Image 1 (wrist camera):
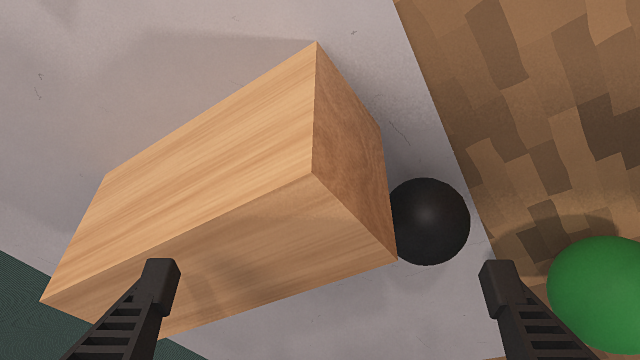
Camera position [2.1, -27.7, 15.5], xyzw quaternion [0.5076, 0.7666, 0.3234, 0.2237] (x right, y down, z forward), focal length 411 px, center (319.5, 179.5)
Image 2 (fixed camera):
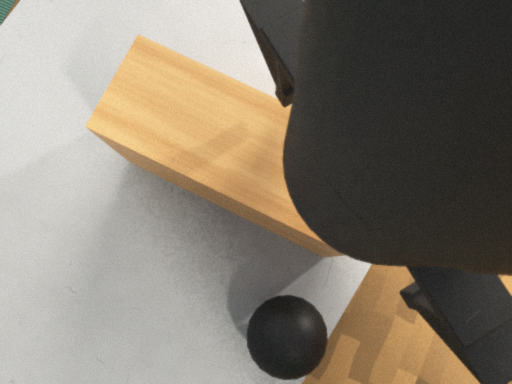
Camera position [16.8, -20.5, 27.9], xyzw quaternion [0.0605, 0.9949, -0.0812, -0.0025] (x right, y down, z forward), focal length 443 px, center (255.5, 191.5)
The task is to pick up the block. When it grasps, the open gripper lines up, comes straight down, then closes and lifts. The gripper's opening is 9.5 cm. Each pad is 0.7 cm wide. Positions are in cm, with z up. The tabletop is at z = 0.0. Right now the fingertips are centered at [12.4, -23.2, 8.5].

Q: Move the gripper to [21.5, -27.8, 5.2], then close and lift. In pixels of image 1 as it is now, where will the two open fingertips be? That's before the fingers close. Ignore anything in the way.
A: [70, 278] and [263, 279]

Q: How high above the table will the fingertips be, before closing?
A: 5.2 cm

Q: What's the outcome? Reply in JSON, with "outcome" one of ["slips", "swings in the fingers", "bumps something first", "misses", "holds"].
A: {"outcome": "slips"}

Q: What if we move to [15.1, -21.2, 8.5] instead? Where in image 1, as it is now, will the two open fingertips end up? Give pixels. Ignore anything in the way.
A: [222, 314] and [479, 316]

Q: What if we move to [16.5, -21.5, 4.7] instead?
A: [223, 246] and [431, 247]

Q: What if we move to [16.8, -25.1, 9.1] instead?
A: [102, 328] and [362, 330]

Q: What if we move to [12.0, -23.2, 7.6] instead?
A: [187, 234] and [481, 235]
